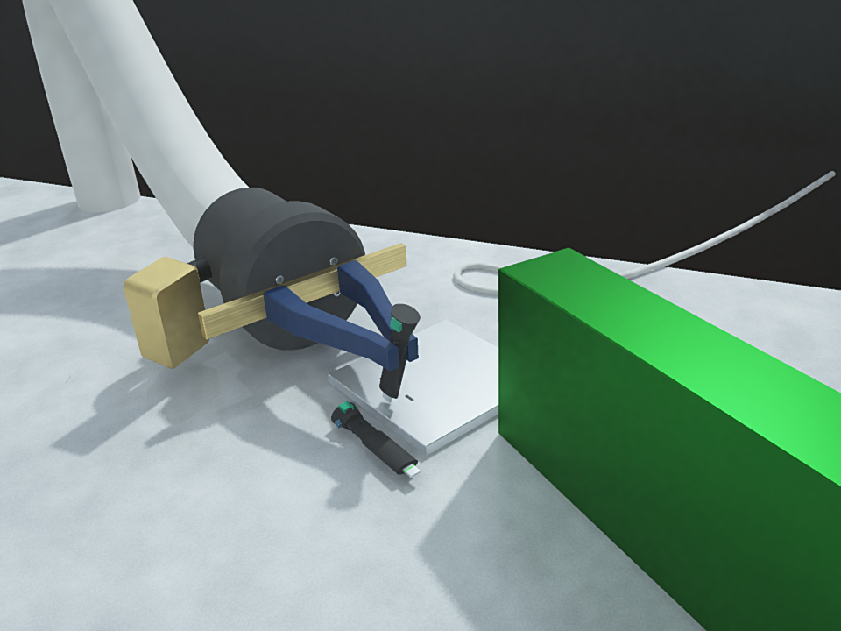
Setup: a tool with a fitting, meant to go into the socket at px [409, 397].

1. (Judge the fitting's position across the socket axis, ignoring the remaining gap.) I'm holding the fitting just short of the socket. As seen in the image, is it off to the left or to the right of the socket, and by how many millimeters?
To the left, 11.6 mm

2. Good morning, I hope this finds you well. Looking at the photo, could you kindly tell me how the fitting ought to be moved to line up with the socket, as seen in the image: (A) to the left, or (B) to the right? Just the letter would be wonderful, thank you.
B

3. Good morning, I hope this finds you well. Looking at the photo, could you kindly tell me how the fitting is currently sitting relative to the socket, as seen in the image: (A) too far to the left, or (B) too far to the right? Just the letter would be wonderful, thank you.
A

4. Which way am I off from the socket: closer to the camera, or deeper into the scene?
Closer to the camera.

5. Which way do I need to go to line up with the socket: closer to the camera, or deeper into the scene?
Deeper into the scene.

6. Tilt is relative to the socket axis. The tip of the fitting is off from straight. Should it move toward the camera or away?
toward

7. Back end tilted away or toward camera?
toward

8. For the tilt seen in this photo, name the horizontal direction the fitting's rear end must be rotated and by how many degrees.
Left, 12°
